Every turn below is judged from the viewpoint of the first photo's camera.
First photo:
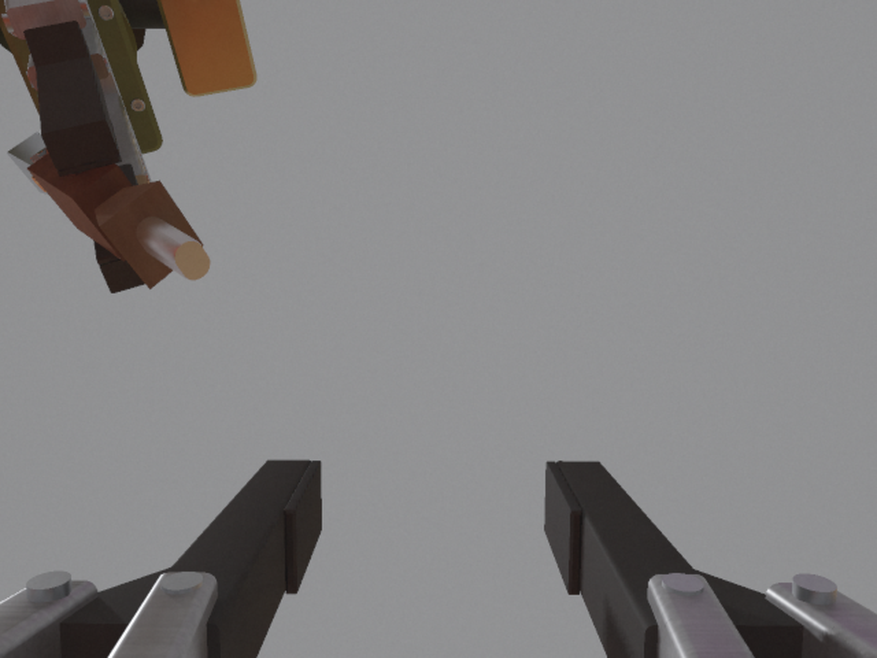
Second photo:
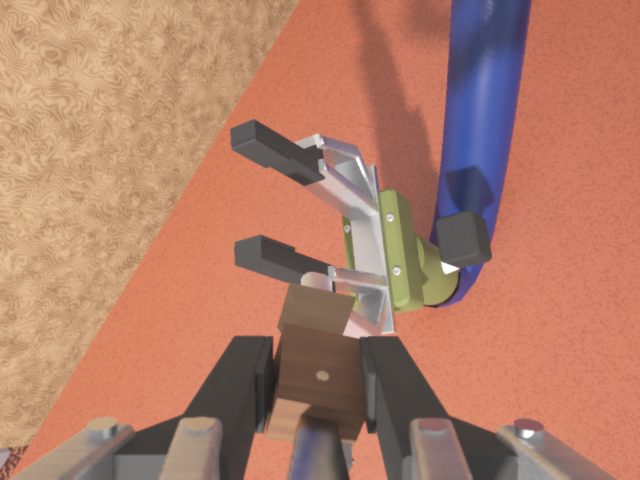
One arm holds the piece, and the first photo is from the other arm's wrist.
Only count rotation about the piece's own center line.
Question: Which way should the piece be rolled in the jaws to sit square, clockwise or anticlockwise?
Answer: Clockwise
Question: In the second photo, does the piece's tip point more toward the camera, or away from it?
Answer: Away
